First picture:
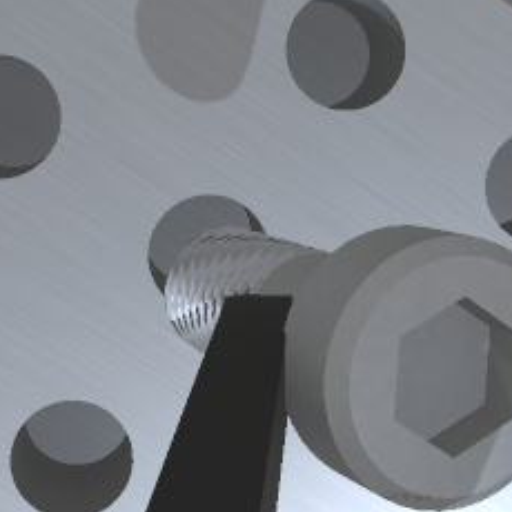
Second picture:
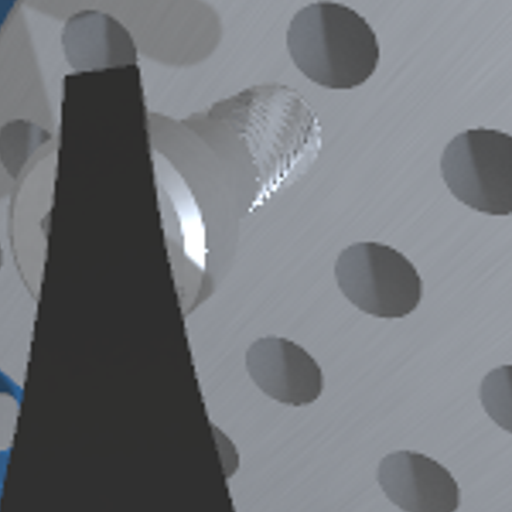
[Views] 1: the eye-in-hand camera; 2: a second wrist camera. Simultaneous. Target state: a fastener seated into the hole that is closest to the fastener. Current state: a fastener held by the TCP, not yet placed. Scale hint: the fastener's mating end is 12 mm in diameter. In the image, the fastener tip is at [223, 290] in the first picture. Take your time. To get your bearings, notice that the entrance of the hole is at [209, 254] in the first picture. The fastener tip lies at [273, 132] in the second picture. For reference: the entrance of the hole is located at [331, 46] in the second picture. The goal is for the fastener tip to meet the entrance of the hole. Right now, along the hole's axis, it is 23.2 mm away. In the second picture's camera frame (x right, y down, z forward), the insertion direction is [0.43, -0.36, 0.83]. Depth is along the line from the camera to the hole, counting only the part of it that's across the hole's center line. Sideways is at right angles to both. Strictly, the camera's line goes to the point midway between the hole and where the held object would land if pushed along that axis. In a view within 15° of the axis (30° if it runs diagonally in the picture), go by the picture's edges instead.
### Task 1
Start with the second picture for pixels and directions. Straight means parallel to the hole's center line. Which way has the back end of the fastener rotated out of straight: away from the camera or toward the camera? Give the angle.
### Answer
Toward the camera, 15°
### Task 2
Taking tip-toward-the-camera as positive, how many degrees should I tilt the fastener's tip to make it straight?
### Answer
15 degrees
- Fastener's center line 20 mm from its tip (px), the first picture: [315, 324]
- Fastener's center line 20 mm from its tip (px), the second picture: [205, 173]
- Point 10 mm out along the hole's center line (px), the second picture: [306, 79]
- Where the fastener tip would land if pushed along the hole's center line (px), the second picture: [337, 47]
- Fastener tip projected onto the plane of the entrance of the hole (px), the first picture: [208, 262]
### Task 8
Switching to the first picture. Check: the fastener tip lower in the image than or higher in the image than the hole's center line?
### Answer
Lower
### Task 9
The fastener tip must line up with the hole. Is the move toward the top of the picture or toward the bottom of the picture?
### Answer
Up
